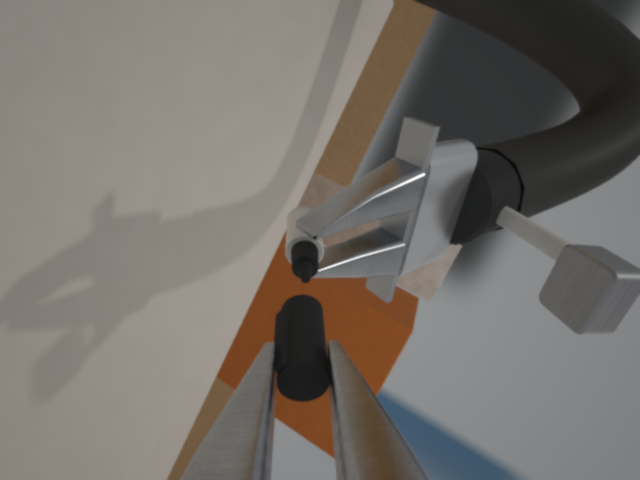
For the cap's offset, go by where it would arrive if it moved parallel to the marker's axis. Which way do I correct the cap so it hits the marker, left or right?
right
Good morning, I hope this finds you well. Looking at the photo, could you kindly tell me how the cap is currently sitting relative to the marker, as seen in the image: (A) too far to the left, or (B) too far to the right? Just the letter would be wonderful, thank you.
A
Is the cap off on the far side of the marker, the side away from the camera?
Yes
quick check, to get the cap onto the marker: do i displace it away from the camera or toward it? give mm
toward the camera, 1.5 mm
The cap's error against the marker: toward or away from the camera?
Away
